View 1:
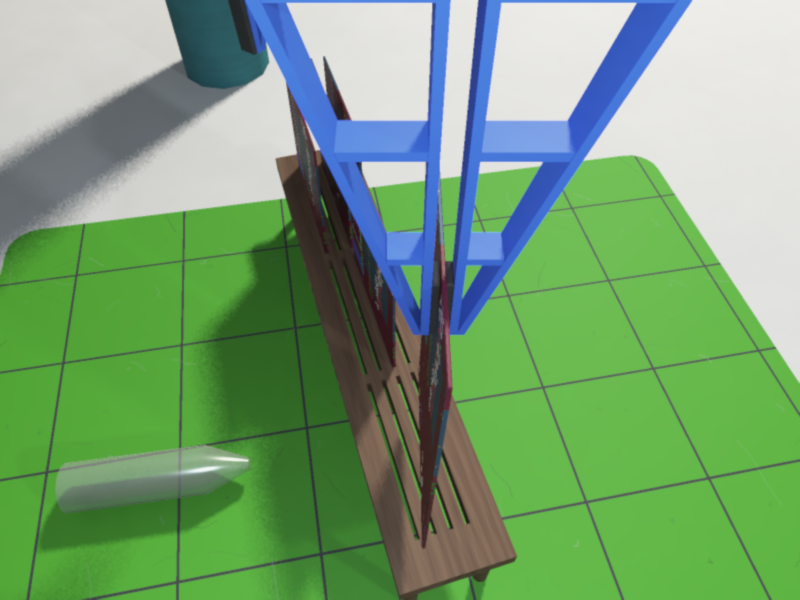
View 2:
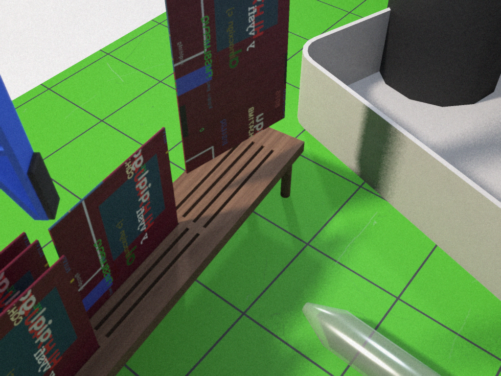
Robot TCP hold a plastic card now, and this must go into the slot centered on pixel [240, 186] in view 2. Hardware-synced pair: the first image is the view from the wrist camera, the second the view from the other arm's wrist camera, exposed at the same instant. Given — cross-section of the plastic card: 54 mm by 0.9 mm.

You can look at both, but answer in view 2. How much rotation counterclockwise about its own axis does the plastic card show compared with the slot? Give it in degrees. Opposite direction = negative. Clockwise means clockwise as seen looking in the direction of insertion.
-17

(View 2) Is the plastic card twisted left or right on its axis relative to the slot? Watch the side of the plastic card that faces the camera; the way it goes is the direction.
Left

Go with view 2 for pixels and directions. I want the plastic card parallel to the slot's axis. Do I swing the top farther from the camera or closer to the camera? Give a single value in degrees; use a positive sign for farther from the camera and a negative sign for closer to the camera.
0

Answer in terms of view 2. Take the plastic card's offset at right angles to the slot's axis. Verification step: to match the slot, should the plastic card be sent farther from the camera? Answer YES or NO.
NO

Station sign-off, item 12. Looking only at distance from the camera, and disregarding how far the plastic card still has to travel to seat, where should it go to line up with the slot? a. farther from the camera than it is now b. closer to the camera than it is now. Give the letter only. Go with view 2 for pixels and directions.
b

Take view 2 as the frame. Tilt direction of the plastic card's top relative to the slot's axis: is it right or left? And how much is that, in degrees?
Left, 1°

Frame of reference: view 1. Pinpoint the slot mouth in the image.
(391, 455)

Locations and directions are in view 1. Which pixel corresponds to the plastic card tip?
(421, 453)

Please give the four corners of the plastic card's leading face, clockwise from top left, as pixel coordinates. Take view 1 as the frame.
(418, 378), (421, 378), (424, 543), (421, 543)

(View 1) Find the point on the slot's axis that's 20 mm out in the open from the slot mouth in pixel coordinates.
(390, 427)

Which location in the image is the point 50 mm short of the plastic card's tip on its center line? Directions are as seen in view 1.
(431, 363)

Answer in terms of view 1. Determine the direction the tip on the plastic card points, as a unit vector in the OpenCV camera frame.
[-0.02, 0.61, 0.79]

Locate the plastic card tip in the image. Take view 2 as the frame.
(237, 144)

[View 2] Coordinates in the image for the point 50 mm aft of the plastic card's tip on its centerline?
(234, 42)

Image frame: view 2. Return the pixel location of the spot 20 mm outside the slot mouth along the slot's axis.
(240, 152)

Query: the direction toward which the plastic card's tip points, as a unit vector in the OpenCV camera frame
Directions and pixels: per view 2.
[0.01, 0.69, 0.72]

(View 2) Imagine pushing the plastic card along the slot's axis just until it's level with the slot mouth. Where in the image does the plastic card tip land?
(238, 168)

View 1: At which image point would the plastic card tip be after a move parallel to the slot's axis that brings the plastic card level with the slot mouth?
(419, 473)
